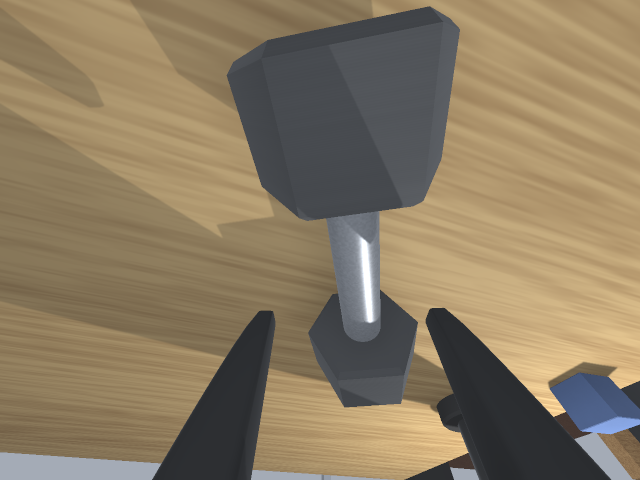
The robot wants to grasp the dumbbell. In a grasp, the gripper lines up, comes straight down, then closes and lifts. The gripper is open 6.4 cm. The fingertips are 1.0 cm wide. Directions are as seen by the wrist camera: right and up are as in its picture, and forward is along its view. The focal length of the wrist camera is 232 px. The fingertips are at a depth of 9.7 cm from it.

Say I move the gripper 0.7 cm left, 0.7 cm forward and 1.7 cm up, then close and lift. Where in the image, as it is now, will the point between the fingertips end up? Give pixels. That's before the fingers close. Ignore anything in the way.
[332, 273]

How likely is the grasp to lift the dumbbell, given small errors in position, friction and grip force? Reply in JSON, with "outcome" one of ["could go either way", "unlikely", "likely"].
{"outcome": "unlikely"}

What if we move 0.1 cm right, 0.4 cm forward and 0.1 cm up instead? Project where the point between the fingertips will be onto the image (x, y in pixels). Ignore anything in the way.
[351, 310]

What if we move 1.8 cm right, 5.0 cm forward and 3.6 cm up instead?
[367, 232]
